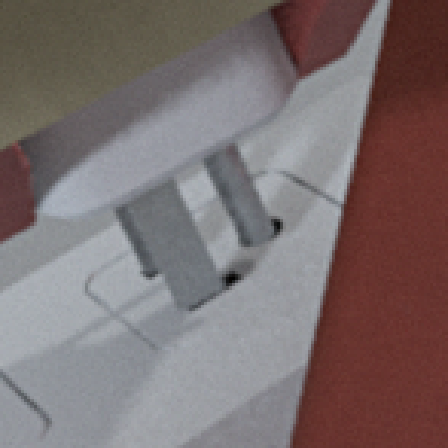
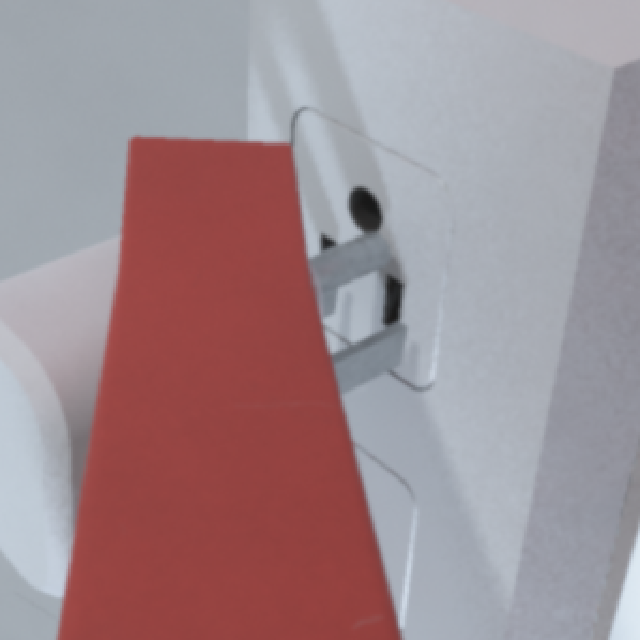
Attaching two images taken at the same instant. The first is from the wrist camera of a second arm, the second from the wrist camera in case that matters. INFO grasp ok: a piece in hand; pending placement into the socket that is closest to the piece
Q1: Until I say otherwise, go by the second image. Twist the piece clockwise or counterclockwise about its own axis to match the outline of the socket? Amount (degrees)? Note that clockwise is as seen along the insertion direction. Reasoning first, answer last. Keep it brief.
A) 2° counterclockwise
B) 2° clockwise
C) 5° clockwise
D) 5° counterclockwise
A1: Across its tip, its midline runs from (336, 257) to (412, 314)
Matched to the socket, that would run from (336, 261) to (413, 309)
So it's rolled about 5° clockwise
=> D
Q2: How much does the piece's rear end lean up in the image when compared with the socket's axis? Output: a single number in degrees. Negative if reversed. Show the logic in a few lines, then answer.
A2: Tip at (373, 284)
50 mm back along its center line: (38, 441)
If it were straight, that would be at (37, 439)
The difference has a component of 2.3 px down in the image
At about 9.18 px/mm, that's 2.3 / 9.18 = 0.3 mm
Its rear end leans asin(0.3 / 50) = 0° that way
=> 0
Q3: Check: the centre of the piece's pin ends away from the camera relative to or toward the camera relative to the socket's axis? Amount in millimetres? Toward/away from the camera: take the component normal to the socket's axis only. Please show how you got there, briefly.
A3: The second image: tip at (373, 284), socket at (361, 249)
The first image: tip at (219, 261), socket at (223, 255)
Let g be the gap along the axis, d the offset away from the second image's camera, and s the offset downward in the second image
s ≈ 4.8 mm
In the second image it looks 0.4 mm out along the axis: 0.8 g + 0.61 d - 0.01 s = 0.4
In the first image it looks -0.8 mm across the axis (right is positive): -0.85 d - 0.53 s = -0.8
Solving: g = 2.1 mm, d = -2.1 mm
=> 2.1 mm toward
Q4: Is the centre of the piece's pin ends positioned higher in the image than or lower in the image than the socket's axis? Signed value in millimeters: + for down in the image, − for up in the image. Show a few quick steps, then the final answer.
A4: Tip at (373, 284), socket at (361, 249)
Gap along the axis ≈ 2.2 mm
Pushed straight in, it lands at (386, 279)
Its miss has a component of 36.7 px down in the image
Scale that way ≈ 7.73 px/mm
Offset = 36.7 / 7.73 = 4.7 mm
=> 4.7
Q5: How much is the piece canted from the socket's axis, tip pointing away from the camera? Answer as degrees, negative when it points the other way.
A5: 0
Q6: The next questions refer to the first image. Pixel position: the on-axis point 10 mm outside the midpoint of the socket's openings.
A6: (194, 192)
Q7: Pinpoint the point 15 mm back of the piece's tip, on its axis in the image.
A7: (173, 164)
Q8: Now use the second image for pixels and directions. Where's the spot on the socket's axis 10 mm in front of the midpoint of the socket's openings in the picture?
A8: (303, 275)
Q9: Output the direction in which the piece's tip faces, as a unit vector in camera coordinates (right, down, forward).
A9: [0.80, -0.36, 0.49]
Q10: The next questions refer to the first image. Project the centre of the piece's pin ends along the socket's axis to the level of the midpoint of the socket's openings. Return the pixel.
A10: (226, 274)
